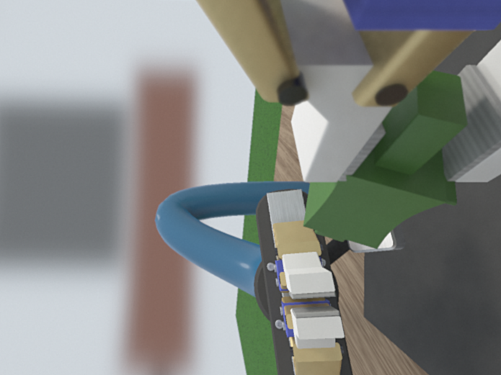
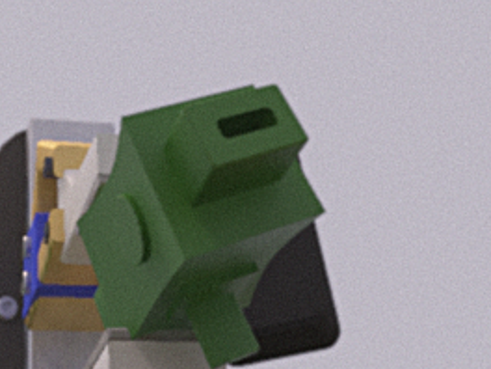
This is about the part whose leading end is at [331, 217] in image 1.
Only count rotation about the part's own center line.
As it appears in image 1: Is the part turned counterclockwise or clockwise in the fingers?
clockwise
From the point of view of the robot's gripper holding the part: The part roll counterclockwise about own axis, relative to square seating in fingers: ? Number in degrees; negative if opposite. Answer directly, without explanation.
-19
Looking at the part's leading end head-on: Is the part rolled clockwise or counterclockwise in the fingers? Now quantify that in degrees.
counterclockwise, 19°
